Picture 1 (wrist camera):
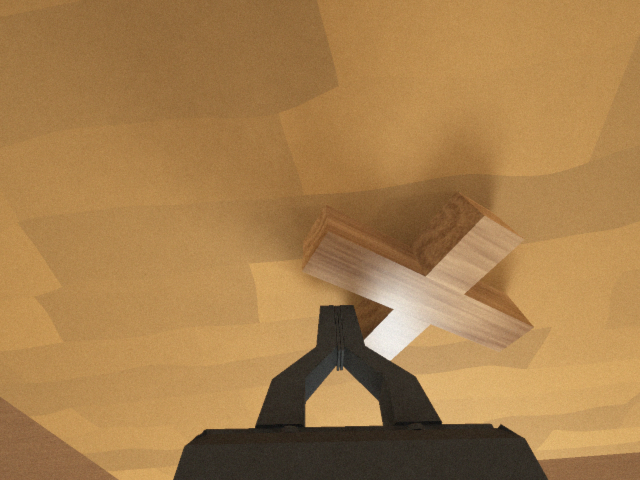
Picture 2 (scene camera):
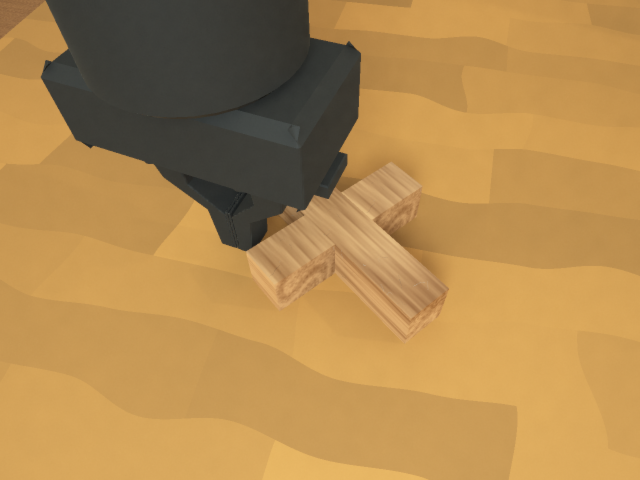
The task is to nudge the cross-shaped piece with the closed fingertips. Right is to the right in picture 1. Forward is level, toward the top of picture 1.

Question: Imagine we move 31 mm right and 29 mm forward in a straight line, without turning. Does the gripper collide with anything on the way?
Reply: Yes
